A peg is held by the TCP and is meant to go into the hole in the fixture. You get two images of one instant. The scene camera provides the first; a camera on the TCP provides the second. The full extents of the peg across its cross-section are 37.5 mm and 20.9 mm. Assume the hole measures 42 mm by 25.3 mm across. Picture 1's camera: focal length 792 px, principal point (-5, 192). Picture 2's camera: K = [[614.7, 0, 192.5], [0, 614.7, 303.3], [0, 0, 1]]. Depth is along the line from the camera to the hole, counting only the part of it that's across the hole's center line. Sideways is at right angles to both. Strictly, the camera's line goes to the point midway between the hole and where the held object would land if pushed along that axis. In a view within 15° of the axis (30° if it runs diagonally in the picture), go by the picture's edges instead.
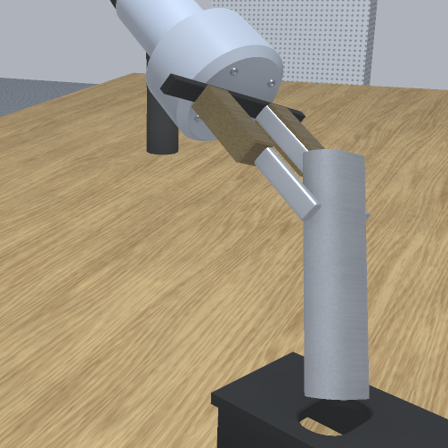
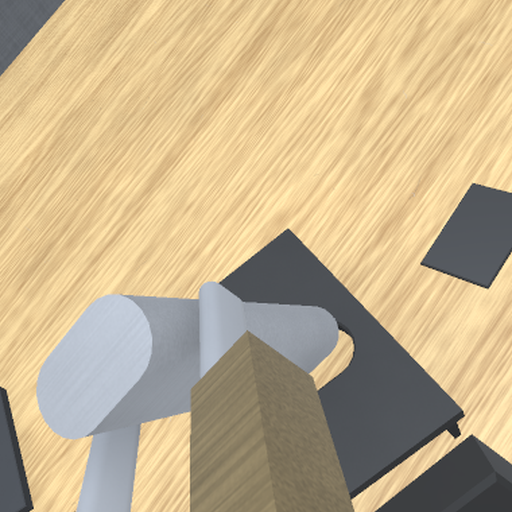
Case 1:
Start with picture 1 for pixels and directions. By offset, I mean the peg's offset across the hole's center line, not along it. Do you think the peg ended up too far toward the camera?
Yes
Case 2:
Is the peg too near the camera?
Yes
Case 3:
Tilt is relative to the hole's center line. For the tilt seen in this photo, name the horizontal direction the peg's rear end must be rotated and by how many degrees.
Right, 5°
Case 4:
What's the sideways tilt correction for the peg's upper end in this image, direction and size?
Right, 5°
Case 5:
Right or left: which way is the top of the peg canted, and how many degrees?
Left, 5 degrees
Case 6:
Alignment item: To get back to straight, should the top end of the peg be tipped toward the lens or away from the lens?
The top end should be tipped 25° toward the lens.
